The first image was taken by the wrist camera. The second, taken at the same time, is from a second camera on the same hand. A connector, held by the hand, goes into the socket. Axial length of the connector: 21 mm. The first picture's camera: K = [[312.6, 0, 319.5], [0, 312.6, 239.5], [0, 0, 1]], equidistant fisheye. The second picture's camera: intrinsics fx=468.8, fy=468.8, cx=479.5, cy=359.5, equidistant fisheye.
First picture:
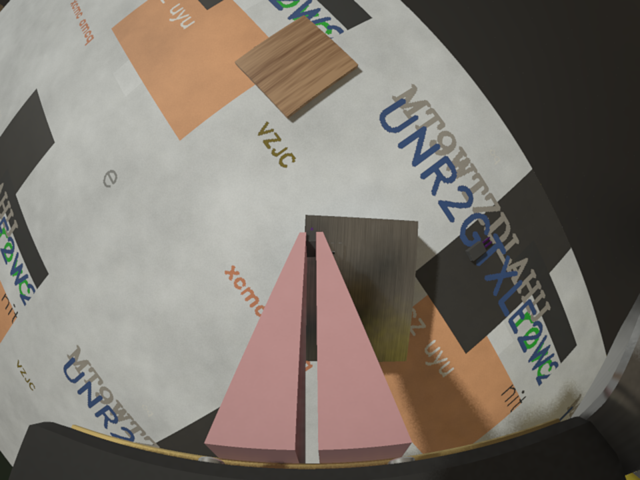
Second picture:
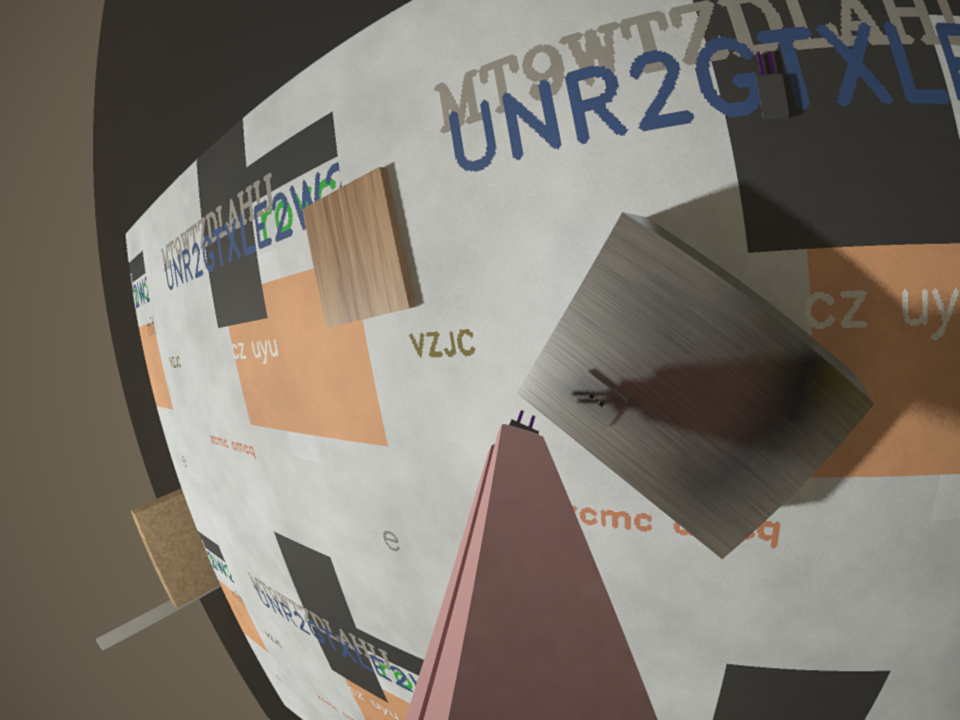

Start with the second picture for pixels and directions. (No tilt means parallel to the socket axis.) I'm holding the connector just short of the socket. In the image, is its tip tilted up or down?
Up
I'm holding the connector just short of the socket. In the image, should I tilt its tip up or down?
Down
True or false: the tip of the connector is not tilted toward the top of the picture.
False
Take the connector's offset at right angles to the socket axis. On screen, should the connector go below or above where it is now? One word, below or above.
above
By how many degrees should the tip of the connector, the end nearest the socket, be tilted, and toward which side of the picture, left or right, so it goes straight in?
18° to the right
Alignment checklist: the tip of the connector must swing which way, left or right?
right
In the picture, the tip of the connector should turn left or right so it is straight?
right
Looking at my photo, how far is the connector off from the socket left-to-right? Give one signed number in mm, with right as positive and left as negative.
-16.5 mm
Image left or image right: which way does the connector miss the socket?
Image left
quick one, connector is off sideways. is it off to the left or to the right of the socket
to the left
